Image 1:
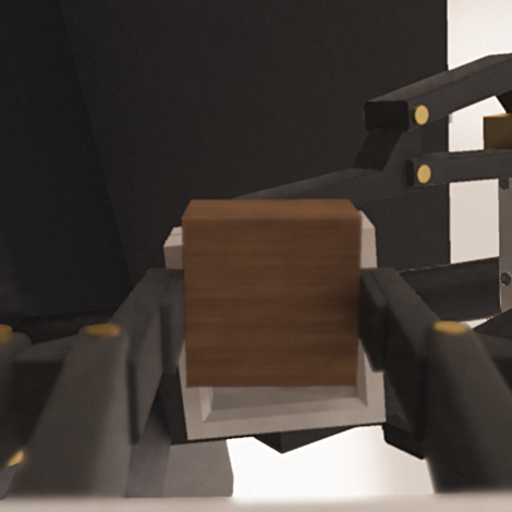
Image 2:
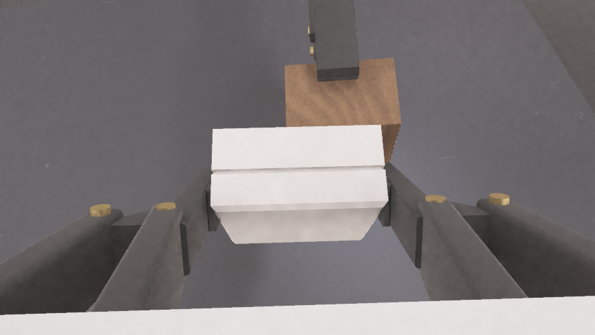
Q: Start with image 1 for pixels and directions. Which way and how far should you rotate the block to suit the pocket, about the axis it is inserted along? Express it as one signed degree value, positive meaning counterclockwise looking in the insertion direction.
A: +5.1°
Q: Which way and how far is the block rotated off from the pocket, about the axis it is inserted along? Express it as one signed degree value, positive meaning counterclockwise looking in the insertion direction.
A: -5.1°
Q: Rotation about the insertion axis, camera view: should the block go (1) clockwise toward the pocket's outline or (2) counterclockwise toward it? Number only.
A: 2
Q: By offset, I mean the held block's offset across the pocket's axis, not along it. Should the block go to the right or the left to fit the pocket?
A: It should go to the right.
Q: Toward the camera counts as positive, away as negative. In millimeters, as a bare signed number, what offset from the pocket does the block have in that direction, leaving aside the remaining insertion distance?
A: 15.7
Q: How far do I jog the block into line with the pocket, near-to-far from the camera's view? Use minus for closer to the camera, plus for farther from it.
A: +15.7 mm
